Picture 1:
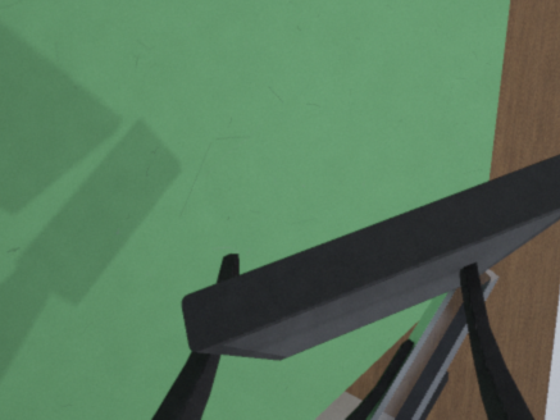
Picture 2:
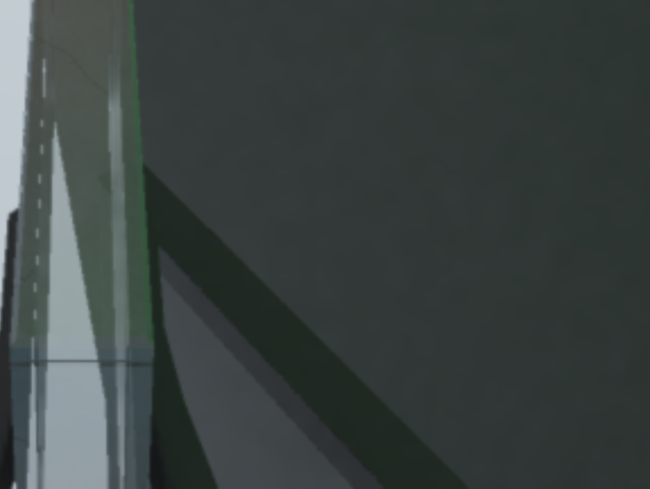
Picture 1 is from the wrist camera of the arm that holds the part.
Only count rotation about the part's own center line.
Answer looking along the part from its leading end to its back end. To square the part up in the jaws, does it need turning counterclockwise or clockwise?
Counterclockwise
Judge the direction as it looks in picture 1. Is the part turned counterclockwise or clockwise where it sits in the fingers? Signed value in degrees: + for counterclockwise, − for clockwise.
21
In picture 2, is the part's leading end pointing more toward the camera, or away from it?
Toward
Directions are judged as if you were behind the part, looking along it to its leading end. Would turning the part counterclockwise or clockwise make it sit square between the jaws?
Clockwise
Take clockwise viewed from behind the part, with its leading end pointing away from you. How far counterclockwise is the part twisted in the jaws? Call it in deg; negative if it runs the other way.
21
